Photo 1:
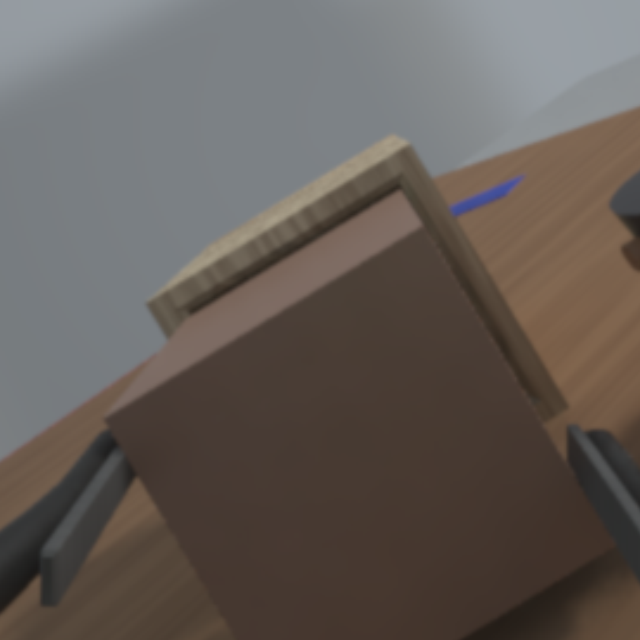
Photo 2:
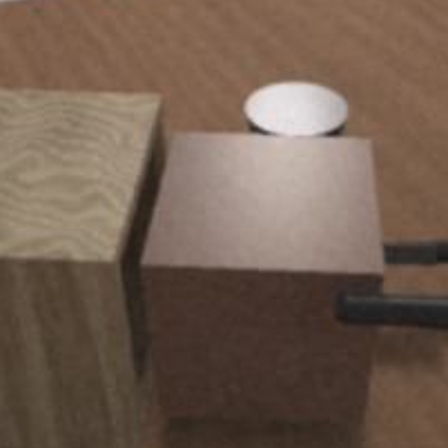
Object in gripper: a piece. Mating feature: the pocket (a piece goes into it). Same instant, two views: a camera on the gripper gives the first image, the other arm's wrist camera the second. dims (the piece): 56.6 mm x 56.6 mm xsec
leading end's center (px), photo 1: (358, 361)
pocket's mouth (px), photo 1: (357, 355)
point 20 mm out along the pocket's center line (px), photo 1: (358, 386)
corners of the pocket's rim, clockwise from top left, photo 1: (185, 313), (400, 183), (529, 397), (315, 527)
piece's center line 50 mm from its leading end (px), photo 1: (359, 463)
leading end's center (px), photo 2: (166, 271)
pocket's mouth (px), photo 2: (152, 270)
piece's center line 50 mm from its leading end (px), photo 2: (345, 277)
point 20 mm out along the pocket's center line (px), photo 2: (223, 273)
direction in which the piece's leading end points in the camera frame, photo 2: [-1.00, -0.04, 0.02]
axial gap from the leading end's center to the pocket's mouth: 4.1 mm
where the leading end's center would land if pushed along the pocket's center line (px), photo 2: (152, 270)
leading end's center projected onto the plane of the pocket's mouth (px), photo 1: (358, 355)

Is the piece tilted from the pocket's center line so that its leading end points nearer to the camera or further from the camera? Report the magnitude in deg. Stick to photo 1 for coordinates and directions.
0 degrees

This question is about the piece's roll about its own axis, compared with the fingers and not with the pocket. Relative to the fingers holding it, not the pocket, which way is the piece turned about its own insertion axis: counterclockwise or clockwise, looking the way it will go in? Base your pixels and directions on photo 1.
Counterclockwise

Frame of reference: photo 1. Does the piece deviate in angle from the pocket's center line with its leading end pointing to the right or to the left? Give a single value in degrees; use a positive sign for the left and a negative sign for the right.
0
